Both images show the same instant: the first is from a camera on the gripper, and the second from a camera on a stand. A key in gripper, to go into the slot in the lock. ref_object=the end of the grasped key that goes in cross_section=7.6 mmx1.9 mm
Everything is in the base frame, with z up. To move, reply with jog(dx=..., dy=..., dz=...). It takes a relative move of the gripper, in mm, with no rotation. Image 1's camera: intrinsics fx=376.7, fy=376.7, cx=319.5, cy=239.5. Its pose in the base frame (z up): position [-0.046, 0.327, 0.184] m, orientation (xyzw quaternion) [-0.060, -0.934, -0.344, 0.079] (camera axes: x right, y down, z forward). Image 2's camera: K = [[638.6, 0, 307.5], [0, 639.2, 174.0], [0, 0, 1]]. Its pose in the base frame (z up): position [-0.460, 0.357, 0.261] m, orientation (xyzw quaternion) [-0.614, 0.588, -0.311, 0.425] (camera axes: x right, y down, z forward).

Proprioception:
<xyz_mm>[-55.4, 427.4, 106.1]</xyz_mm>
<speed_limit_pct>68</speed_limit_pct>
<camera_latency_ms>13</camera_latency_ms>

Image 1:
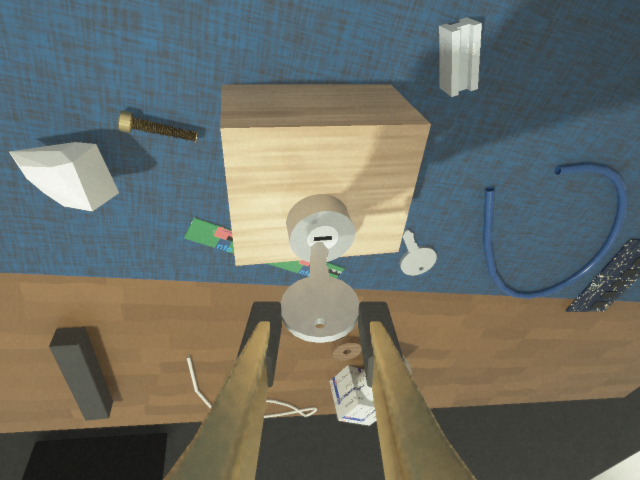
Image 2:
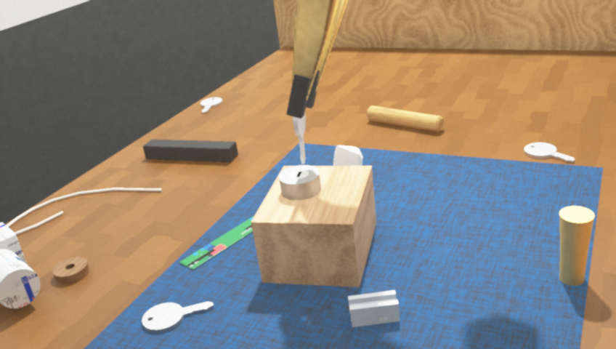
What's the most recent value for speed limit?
68%
